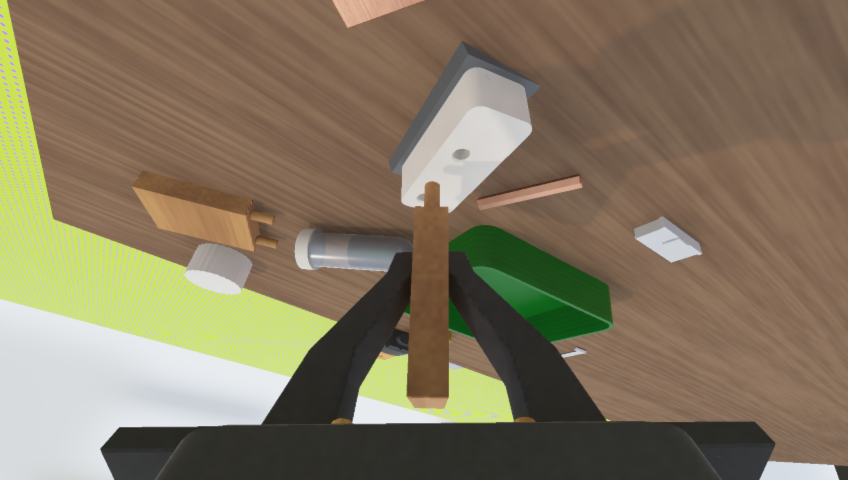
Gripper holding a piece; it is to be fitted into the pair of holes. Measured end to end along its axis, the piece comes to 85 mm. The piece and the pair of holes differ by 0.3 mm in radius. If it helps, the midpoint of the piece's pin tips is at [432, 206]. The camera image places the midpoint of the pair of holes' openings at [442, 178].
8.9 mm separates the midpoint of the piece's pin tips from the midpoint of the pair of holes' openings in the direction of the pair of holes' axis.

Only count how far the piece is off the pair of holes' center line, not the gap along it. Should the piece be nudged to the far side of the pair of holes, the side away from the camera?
No
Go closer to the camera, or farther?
Closer.
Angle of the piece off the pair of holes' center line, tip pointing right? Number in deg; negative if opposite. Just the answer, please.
2
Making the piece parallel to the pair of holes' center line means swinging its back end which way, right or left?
Right
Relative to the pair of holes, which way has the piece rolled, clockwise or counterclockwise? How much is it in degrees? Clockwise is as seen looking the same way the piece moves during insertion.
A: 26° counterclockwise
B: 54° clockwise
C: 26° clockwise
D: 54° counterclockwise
A
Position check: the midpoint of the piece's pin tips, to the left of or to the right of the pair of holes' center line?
Left
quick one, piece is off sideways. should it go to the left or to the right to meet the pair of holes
to the right
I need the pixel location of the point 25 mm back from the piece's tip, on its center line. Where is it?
[431, 255]
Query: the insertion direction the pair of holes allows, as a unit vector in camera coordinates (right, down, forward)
[-0.01, -0.89, 0.46]
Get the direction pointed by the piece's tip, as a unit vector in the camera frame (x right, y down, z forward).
[0.03, -0.89, 0.45]
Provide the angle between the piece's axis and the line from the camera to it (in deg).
58
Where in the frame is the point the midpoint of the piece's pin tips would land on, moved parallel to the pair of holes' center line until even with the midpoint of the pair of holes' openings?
[432, 190]
